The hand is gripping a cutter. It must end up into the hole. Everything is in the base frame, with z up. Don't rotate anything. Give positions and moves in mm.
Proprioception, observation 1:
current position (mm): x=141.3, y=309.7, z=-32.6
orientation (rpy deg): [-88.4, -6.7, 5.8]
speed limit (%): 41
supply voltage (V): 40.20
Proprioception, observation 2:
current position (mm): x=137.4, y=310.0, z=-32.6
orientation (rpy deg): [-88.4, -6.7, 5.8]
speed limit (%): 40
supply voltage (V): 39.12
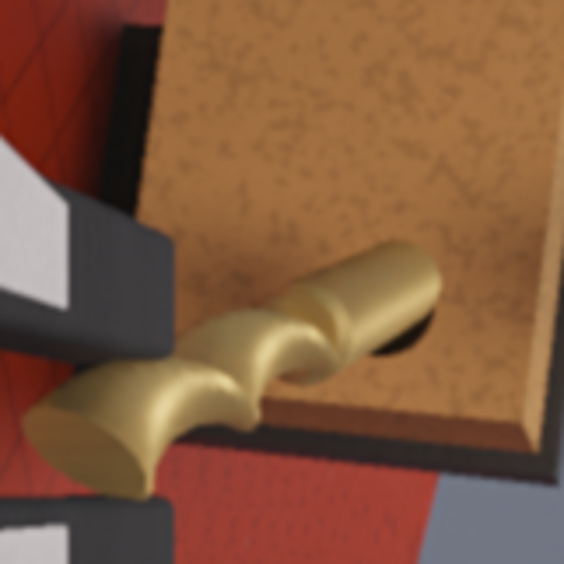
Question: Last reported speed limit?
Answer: 40%
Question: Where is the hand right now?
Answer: x=137.4, y=310.0, z=-32.6
